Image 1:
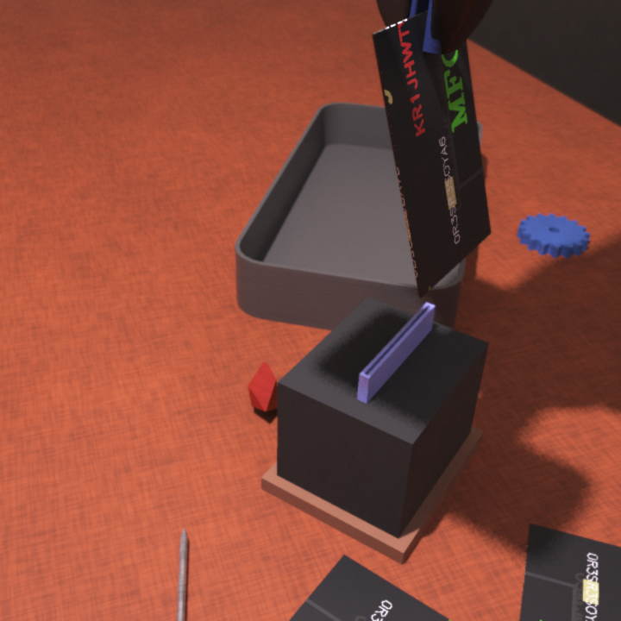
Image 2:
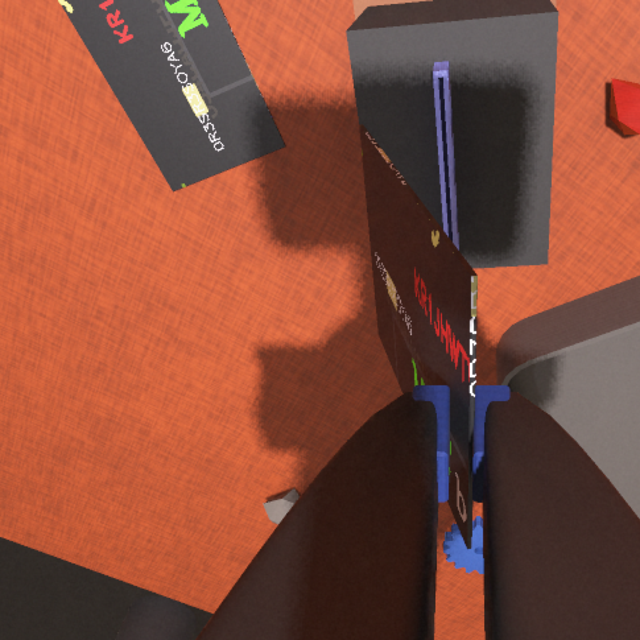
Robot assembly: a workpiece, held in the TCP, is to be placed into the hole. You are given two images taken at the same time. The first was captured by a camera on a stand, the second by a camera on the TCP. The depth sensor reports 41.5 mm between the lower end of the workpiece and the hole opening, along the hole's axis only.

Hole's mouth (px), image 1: (399, 337)
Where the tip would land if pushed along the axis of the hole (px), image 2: (386, 186)
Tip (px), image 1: (457, 263)
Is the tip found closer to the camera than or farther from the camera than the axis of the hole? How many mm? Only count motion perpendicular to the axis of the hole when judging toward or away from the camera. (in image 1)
Closer, 6.4 mm
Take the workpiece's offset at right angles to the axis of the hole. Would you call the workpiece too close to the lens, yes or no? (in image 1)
Yes
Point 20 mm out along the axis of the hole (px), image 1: (404, 296)
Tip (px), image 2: (371, 240)
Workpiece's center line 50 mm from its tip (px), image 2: (417, 331)
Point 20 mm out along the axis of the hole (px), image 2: (445, 203)
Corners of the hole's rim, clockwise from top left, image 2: (438, 81), (443, 81), (454, 263), (450, 263)
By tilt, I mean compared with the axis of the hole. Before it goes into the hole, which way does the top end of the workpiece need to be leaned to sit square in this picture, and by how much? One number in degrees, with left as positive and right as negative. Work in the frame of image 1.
-16°
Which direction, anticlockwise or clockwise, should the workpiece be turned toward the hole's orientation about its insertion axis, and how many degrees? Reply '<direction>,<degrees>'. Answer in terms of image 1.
anticlockwise,3
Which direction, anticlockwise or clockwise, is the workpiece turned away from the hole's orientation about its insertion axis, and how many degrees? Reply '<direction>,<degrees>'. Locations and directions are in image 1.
clockwise,3
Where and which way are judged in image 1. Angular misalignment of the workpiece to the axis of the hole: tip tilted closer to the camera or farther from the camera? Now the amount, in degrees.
Closer, 7 deg
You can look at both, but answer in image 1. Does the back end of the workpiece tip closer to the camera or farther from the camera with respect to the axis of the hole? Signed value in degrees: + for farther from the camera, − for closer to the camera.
7
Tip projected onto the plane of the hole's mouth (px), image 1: (442, 354)
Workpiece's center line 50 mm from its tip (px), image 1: (436, 127)
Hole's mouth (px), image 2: (447, 180)
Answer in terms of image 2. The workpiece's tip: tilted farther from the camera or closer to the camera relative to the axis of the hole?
Farther
